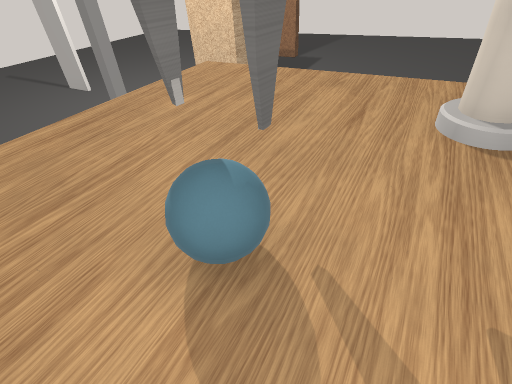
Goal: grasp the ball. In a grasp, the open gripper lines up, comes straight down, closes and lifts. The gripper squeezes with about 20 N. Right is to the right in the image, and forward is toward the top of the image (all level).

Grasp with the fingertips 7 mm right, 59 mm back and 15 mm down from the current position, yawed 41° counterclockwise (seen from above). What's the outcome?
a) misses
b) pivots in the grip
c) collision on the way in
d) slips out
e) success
d
